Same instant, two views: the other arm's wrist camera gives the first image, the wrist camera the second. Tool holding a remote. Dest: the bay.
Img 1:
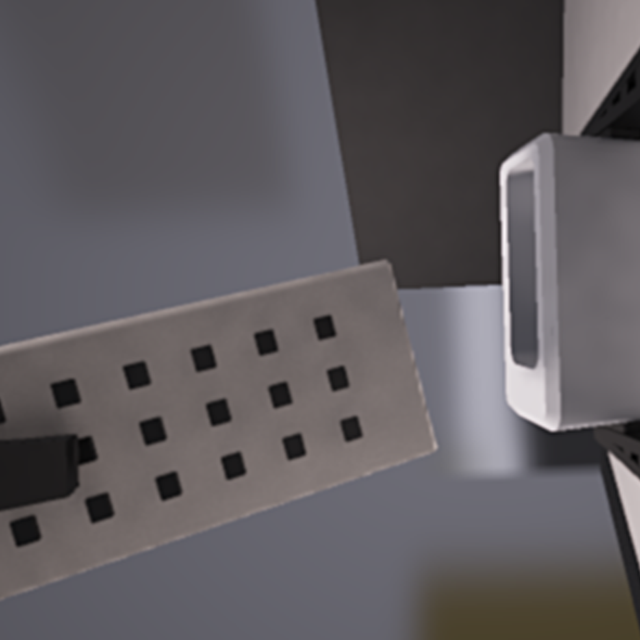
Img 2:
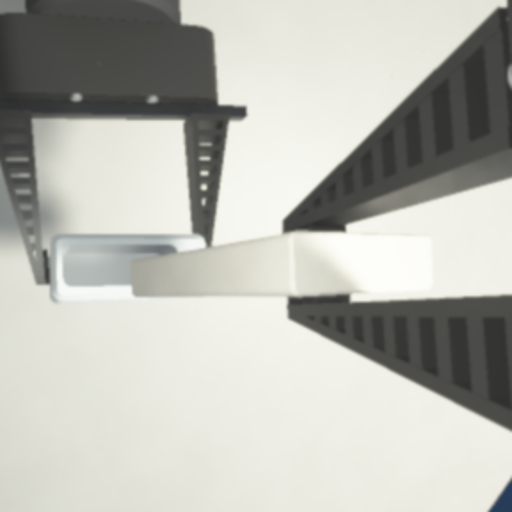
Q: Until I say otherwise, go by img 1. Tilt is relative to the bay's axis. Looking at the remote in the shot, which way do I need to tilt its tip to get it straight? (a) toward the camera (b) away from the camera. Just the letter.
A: b
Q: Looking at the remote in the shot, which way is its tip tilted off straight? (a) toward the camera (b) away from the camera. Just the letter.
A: a
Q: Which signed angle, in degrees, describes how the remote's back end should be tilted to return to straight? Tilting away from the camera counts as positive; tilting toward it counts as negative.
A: -2°
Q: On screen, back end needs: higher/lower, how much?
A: Higher, 12°
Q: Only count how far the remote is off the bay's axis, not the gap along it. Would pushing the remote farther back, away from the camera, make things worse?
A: Yes
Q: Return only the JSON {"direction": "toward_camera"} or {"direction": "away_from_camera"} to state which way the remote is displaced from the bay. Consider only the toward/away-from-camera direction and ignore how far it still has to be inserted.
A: {"direction": "away_from_camera"}
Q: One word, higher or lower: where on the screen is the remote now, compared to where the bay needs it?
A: lower
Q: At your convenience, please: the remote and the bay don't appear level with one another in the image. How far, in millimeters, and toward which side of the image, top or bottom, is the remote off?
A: Toward the bottom, 20.3 mm
